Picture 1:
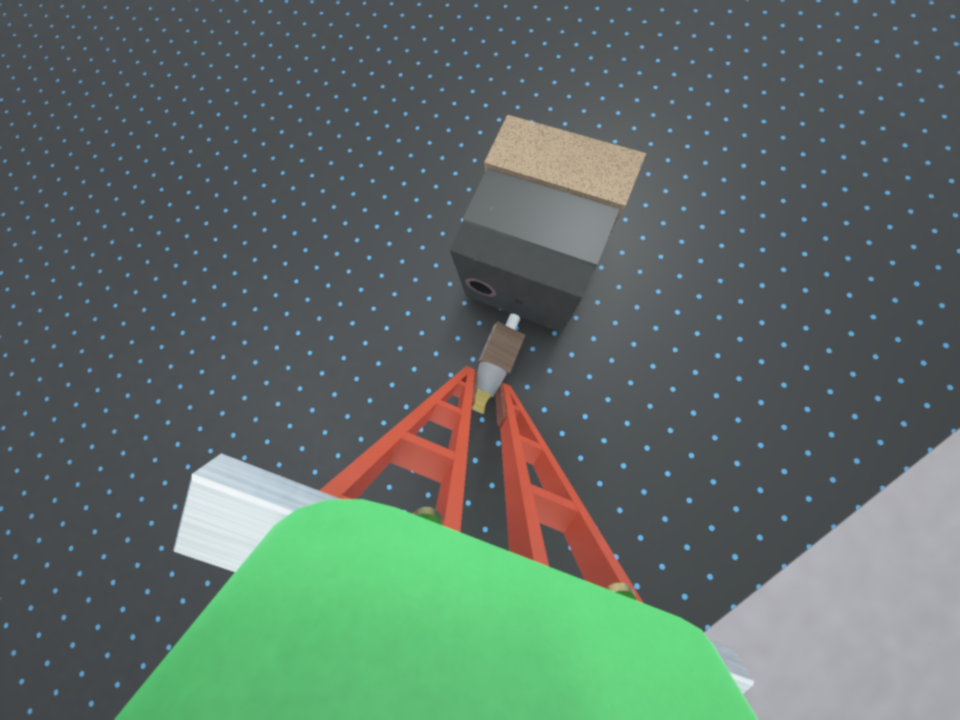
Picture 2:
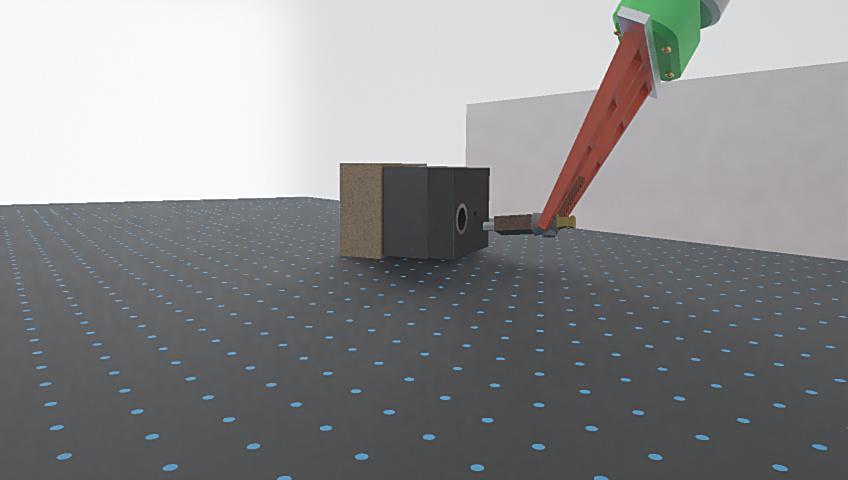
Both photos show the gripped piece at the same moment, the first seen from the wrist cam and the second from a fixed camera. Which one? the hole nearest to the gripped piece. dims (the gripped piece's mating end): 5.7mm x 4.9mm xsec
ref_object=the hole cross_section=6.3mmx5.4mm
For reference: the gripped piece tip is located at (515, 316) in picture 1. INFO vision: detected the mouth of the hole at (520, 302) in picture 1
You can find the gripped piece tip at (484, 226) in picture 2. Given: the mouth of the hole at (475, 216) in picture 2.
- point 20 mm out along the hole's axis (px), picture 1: (505, 336)
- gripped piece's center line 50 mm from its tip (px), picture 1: (478, 402)
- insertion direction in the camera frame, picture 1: [0.40, -0.91, 0.14]
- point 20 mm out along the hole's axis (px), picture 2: (506, 217)
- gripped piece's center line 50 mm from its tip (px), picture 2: (567, 222)
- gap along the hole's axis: 6.0 mm
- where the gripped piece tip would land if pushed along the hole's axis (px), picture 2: (474, 226)
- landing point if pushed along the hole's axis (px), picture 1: (519, 306)
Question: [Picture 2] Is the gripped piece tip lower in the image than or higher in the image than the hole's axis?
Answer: lower
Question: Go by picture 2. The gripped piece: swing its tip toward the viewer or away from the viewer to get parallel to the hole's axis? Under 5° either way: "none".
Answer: none
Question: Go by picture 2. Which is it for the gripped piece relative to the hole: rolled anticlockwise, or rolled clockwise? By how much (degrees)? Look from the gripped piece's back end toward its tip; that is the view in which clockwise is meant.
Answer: clockwise, 15.9°
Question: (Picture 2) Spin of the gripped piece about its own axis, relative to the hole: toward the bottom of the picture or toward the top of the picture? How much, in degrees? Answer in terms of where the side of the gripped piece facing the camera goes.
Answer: up, 15.9°
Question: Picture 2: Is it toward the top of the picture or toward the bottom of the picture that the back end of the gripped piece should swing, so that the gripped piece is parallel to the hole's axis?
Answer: down
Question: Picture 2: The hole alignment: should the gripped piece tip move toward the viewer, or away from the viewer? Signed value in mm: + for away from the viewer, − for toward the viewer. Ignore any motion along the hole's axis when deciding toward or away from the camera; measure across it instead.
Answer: -0.4
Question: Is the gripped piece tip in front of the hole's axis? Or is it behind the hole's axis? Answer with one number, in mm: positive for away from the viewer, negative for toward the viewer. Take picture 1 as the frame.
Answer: 6.1
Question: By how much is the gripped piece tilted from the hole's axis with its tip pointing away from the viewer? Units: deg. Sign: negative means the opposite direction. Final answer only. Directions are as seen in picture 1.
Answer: 5.6
